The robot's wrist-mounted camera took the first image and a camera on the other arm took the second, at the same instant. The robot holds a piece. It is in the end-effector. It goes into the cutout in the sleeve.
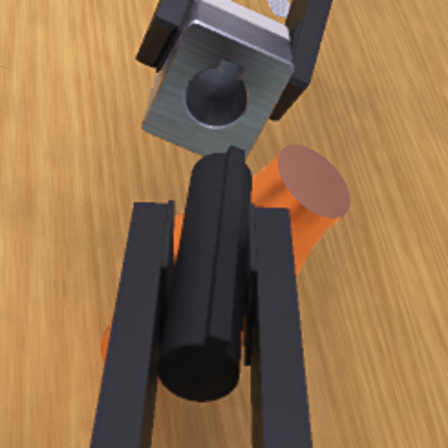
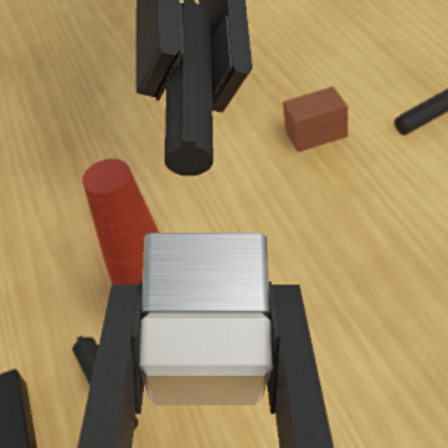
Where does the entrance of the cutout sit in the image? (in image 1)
(216, 98)
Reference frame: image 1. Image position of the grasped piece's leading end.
(221, 177)
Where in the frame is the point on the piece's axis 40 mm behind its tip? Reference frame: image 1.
(200, 357)
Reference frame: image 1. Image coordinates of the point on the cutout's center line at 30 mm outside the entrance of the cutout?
(210, 171)
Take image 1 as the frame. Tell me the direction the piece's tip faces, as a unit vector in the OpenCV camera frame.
[0.08, -0.51, 0.86]
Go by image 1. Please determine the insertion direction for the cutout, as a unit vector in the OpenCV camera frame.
[0.04, -0.40, 0.91]
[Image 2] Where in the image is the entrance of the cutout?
(205, 259)
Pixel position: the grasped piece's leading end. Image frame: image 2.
(188, 161)
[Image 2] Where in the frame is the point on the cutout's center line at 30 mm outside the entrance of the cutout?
(205, 123)
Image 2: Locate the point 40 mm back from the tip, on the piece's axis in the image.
(189, 26)
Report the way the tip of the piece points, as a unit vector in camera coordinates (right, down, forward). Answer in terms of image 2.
[0.01, 0.83, -0.56]
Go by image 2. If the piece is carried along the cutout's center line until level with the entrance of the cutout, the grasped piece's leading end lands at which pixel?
(187, 267)
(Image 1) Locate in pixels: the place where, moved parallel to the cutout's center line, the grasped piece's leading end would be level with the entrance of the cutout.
(224, 122)
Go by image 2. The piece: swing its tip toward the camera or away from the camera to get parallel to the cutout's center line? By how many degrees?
away, 7°
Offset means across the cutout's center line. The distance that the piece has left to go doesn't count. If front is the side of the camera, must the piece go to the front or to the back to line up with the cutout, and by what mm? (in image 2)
To the front, 3.6 mm.
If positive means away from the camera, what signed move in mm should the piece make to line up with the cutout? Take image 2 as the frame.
-3.6 mm
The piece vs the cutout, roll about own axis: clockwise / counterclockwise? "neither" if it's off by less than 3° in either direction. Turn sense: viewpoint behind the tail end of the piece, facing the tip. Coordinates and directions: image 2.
neither
